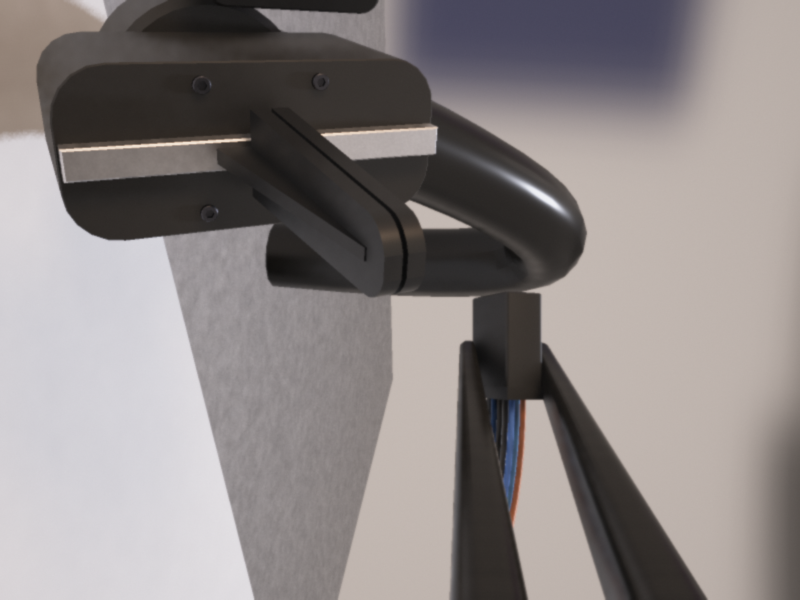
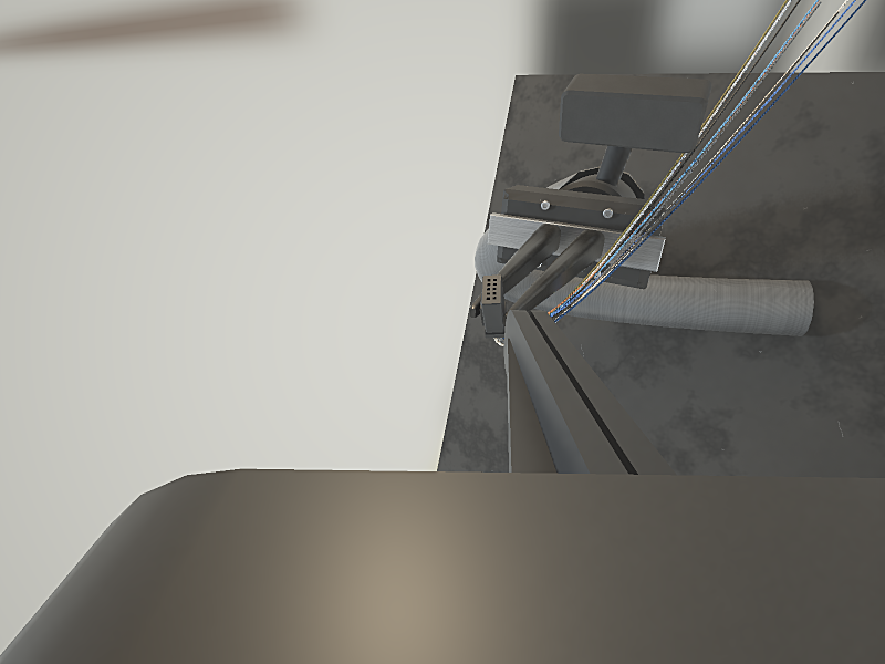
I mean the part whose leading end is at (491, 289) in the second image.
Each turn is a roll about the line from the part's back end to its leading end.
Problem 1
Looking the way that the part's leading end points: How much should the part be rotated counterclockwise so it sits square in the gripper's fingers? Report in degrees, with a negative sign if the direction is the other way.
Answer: 19
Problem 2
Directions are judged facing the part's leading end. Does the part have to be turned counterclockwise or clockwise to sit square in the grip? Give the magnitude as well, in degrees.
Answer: 19 deg clockwise
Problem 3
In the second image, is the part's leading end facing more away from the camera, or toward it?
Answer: Toward
